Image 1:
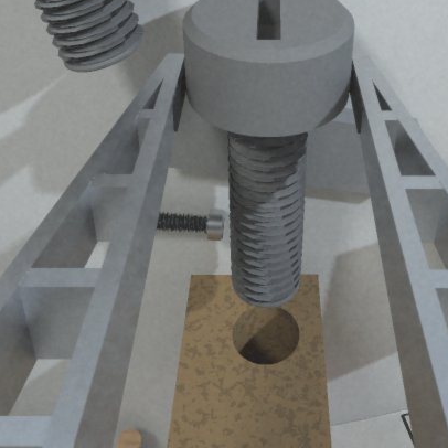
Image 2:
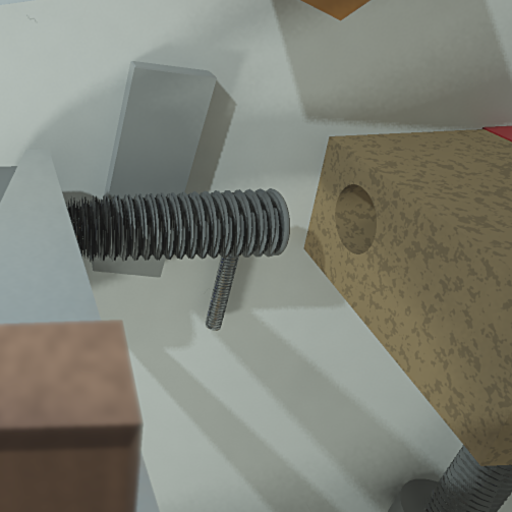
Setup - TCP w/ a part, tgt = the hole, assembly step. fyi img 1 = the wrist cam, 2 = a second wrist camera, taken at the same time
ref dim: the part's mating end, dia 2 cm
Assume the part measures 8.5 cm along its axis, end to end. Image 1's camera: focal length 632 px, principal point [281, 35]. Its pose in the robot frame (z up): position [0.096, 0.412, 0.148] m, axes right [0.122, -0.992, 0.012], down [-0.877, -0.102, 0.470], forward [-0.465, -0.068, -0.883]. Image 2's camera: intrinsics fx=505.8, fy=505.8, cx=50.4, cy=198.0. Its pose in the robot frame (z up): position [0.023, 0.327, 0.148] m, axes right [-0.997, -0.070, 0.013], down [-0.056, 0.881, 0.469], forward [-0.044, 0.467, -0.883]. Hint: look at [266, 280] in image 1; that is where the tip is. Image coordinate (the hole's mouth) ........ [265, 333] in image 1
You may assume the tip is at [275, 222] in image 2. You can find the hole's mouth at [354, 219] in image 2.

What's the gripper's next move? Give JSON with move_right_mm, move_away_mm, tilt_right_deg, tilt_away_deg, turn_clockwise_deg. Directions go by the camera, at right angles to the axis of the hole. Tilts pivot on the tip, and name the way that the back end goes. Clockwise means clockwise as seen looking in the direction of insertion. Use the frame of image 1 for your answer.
{"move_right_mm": -0.1, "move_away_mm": 0.0, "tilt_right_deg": -1, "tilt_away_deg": 0, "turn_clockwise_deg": 0}
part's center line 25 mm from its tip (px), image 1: [266, 214]
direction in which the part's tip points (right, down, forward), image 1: [-0.02, 0.88, 0.47]
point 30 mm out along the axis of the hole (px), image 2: [250, 223]
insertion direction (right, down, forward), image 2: [1.00, -0.05, -0.01]
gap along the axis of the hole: 22.7 mm
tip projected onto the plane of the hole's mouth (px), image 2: [354, 218]
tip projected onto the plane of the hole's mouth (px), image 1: [266, 333]

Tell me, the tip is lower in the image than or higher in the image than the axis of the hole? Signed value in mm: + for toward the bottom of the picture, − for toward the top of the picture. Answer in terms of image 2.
-0.1
